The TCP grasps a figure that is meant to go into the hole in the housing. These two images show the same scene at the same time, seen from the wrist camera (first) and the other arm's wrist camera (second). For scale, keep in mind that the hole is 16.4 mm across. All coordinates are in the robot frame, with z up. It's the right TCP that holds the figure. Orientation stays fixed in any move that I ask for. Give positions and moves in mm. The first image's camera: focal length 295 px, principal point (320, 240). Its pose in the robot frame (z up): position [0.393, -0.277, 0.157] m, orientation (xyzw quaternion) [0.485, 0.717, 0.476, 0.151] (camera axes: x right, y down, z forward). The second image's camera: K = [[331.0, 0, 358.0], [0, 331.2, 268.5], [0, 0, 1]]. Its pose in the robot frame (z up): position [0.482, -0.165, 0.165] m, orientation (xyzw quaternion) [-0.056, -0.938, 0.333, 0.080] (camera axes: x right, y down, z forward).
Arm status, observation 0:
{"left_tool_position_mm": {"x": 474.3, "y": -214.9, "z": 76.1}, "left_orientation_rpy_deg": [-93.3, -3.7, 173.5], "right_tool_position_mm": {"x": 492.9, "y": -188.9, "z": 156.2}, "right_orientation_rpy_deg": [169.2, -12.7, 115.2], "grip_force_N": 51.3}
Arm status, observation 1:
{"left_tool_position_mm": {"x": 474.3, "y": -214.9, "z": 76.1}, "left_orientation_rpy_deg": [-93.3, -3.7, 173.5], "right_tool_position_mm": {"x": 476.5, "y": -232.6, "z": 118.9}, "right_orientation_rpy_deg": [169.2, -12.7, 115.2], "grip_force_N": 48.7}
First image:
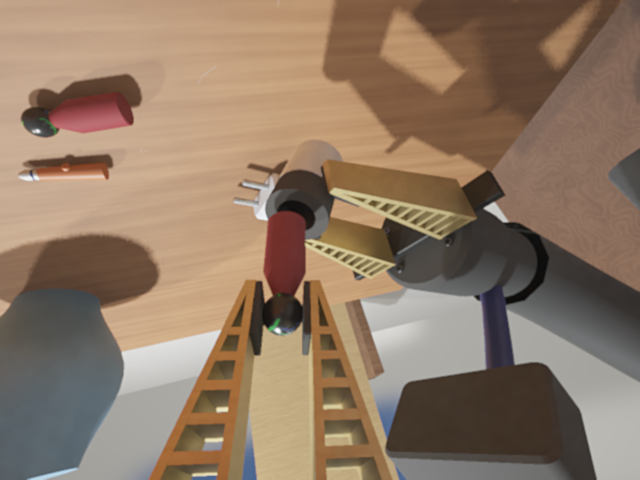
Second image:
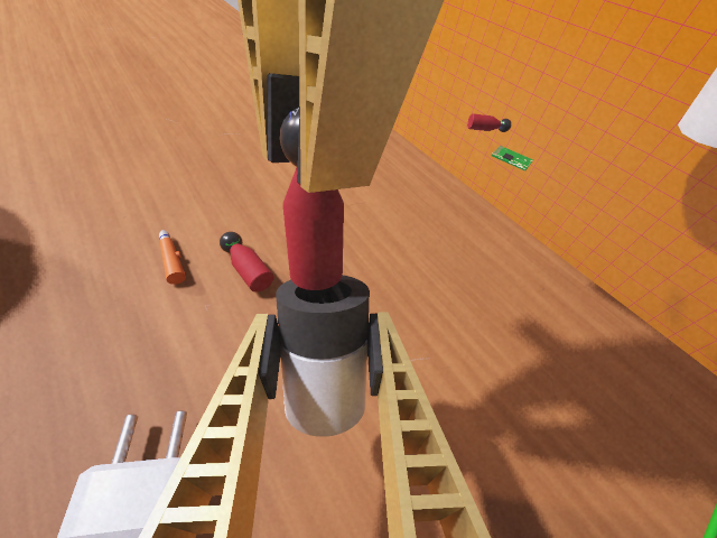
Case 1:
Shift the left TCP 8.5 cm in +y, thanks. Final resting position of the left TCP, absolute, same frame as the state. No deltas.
{"x": 474.3, "y": -129.9, "z": 76.1}
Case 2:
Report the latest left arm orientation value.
[-93.3, -3.7, 173.5]
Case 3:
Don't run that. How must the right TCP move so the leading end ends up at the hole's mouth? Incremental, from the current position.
{"x": -1.7, "y": 4.1, "z": -2.6}
